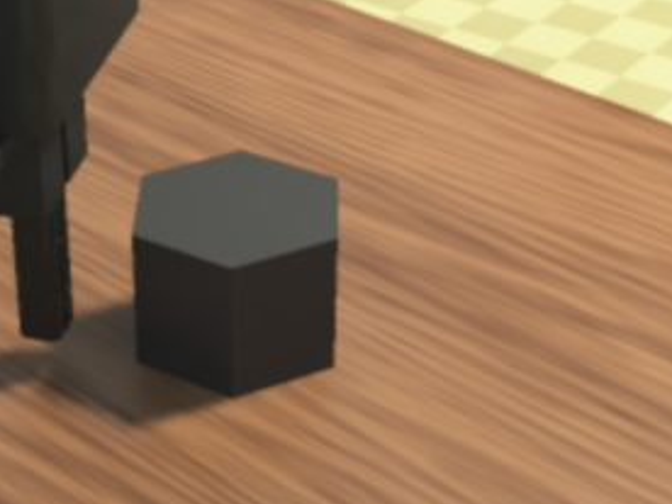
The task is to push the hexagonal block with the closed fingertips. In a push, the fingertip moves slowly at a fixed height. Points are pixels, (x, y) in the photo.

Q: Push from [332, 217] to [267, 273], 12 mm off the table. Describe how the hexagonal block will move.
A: It slides along with almost no turn.
